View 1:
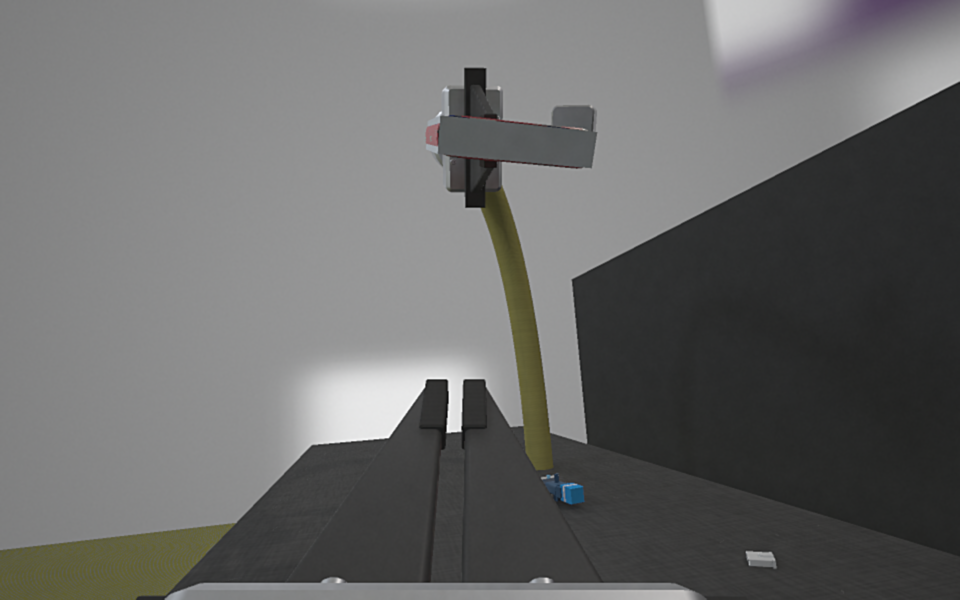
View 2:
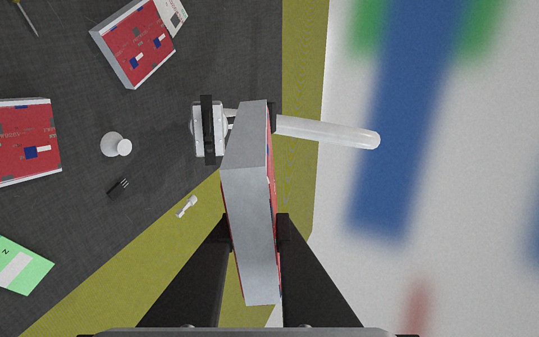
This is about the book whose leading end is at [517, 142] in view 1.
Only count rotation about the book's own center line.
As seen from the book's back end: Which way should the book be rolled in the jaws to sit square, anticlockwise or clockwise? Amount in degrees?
clockwise, 5 degrees

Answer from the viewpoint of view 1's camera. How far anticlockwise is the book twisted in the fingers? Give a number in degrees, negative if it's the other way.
-5

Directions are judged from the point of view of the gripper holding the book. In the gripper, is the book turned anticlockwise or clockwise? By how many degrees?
anticlockwise, 5 degrees
